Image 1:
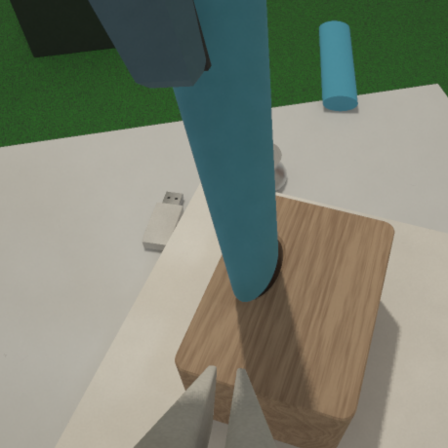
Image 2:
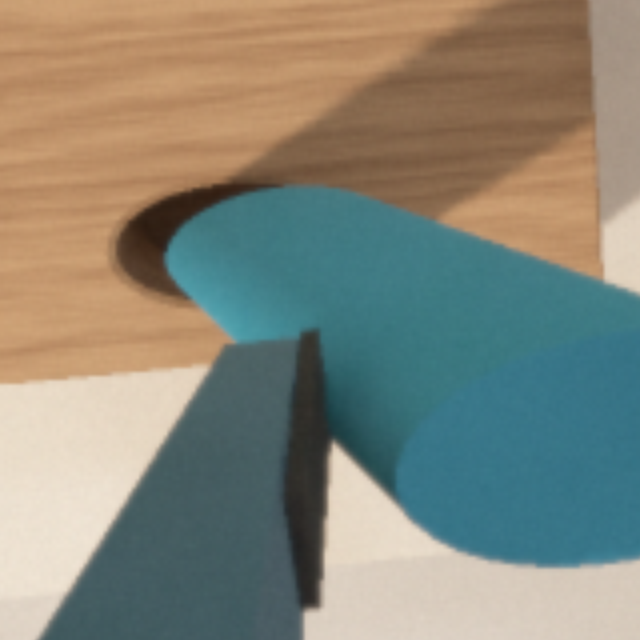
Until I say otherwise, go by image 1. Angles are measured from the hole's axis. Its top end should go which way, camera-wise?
Away from the camera.

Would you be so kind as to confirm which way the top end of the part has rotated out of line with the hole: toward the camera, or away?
Toward

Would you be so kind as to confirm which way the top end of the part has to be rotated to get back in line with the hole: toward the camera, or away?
Away

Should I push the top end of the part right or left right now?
Right

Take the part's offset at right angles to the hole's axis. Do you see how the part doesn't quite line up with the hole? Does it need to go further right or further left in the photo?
It needs to go further right.

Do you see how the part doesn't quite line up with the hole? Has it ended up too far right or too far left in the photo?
It's ended up too far left.

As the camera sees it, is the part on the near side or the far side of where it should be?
the near side

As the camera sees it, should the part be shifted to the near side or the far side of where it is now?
the far side
